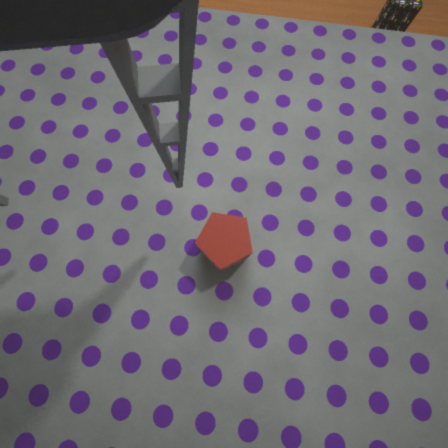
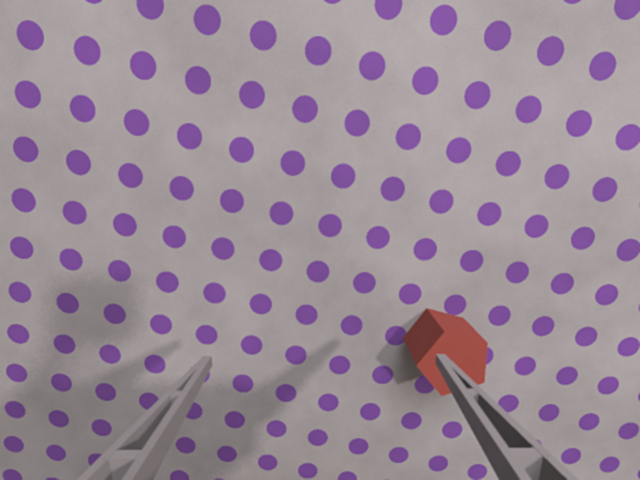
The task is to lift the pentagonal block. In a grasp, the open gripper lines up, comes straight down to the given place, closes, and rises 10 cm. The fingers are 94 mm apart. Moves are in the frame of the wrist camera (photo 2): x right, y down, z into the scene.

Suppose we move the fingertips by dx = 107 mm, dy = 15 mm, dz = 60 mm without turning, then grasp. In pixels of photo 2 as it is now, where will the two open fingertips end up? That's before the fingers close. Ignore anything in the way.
[419, 346] and [573, 345]

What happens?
A finger hits the pentagonal block on the way in.

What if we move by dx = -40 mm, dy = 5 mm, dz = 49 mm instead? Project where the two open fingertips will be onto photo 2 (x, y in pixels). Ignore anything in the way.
[171, 336] and [333, 335]

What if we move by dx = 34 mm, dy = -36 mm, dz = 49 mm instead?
[299, 265] and [462, 263]

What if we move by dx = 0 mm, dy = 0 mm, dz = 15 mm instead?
[223, 348] and [423, 346]

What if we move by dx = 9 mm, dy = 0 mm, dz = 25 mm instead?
[246, 341] and [434, 339]
